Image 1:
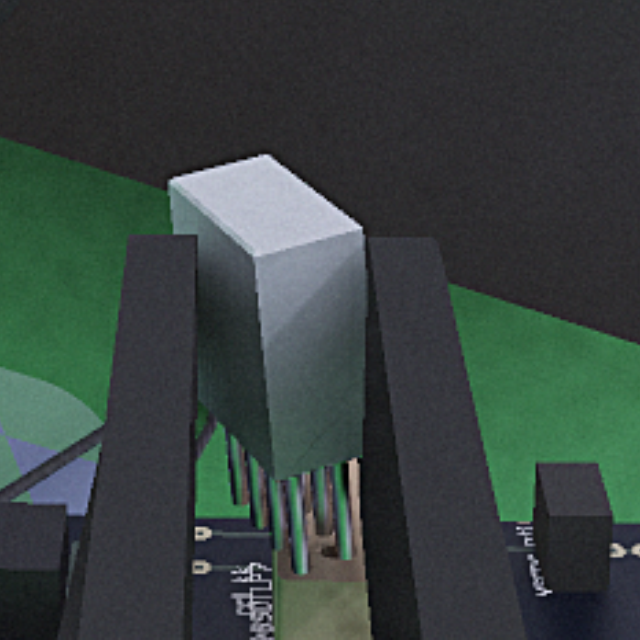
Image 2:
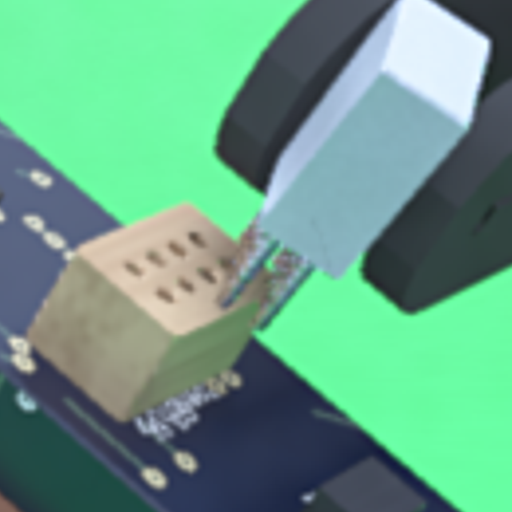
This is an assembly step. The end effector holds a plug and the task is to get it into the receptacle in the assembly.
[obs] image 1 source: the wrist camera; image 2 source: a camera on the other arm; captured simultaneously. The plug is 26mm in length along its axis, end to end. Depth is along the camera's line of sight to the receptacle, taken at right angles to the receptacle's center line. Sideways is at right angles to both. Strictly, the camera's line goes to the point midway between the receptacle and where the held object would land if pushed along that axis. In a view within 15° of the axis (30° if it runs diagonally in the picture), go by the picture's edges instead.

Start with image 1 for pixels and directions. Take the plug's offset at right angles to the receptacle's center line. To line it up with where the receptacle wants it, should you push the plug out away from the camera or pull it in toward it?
Push out
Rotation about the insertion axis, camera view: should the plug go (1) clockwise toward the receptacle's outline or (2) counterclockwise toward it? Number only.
1
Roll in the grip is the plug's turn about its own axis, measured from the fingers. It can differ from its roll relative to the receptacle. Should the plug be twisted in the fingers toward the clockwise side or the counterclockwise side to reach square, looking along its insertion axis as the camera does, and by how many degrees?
the clockwise side, 24 degrees
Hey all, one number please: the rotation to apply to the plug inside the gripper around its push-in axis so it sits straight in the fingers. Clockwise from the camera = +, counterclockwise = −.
24°
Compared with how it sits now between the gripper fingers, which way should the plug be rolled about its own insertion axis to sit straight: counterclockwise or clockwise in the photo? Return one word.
clockwise
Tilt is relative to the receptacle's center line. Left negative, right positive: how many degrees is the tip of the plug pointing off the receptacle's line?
6°
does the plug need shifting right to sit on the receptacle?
yes
